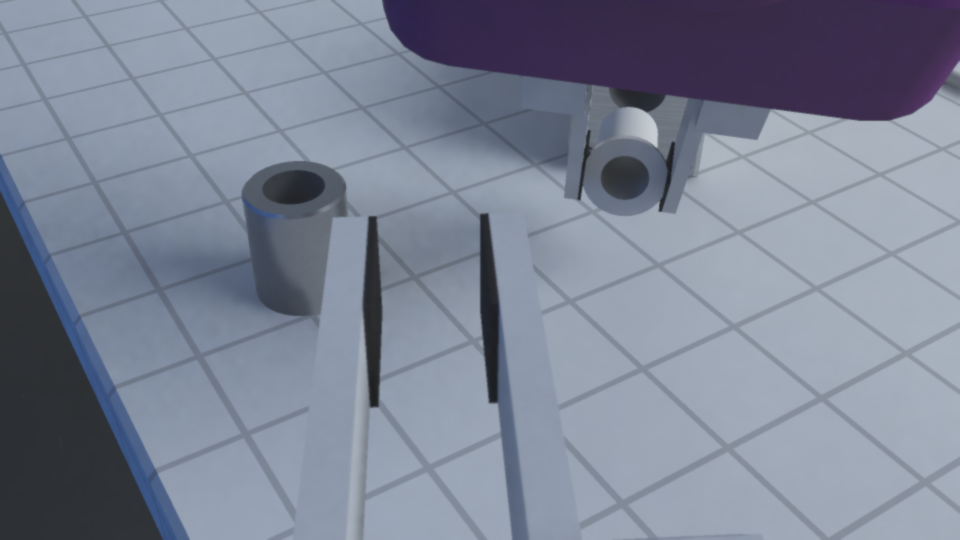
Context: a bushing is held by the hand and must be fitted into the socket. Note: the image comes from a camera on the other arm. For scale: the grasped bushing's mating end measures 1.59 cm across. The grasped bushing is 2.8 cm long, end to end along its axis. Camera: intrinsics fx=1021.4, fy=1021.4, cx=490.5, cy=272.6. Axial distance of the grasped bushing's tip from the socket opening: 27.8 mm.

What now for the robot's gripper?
Swing the bushing's tail end 6.9° away from the camera, pivoting on its tip. Move the bushing 1.5 mm right. Then slide it straight in.
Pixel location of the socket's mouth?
(638, 87)
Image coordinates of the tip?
(628, 134)
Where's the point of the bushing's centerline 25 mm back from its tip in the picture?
(625, 173)
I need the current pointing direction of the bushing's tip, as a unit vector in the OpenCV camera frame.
[0.15, -0.51, 0.85]
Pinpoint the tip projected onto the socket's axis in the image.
(633, 135)
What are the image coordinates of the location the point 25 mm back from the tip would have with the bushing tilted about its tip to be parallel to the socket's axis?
(623, 183)
